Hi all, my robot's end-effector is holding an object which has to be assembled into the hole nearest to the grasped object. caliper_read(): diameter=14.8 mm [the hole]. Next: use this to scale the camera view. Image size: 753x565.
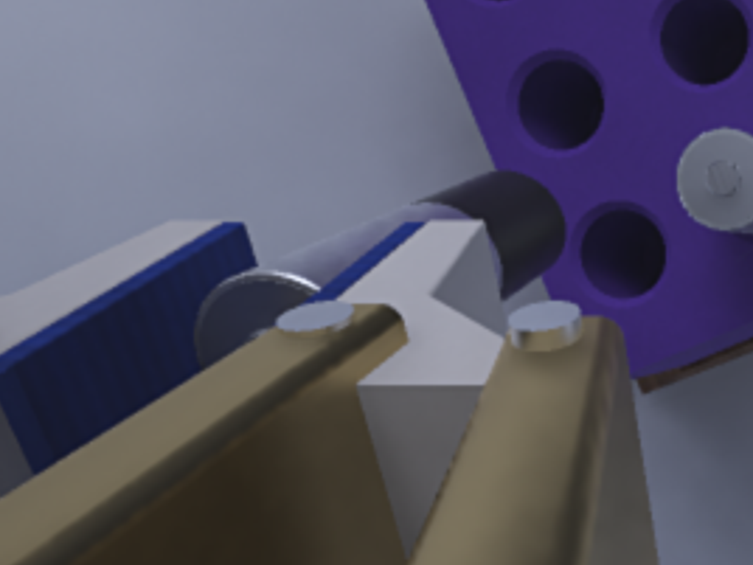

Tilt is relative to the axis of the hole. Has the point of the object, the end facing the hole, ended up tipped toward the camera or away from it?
Away from it
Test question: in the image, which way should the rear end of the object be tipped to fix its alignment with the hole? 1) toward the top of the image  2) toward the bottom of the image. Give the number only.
1
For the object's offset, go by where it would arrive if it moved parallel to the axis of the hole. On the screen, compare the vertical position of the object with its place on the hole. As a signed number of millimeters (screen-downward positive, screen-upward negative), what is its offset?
-3.3 mm
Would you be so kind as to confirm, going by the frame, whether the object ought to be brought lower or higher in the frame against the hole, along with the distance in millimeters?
Lower, 3.3 mm
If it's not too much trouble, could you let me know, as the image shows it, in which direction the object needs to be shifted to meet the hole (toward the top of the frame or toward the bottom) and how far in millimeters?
Toward the bottom of the frame, 3.3 mm
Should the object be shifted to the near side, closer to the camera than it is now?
No
